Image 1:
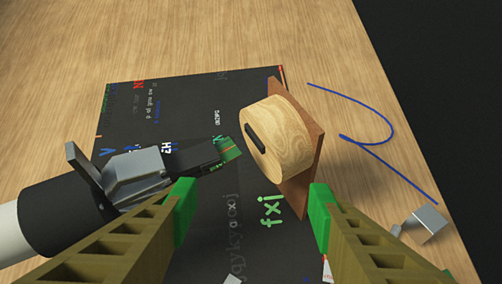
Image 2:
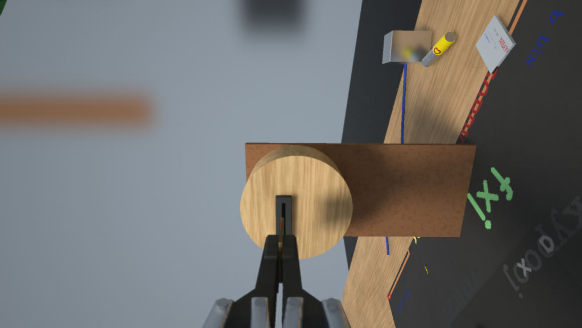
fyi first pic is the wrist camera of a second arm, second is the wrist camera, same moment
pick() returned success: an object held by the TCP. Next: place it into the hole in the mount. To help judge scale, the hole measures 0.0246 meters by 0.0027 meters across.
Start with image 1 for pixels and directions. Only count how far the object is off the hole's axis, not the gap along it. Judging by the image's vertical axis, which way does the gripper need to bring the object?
Down
